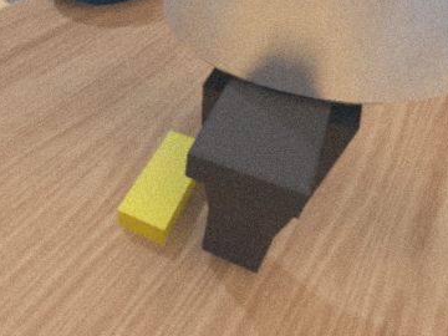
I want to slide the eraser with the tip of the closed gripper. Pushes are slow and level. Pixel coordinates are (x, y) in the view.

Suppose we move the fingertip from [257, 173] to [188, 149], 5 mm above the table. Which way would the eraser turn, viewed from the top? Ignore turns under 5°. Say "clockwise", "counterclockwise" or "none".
counterclockwise
